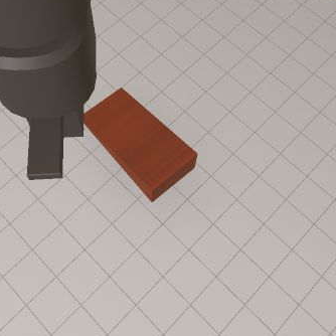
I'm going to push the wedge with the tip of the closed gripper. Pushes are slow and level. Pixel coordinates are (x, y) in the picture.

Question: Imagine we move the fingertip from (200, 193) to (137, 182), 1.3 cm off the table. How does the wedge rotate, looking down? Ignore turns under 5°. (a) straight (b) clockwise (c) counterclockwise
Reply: b
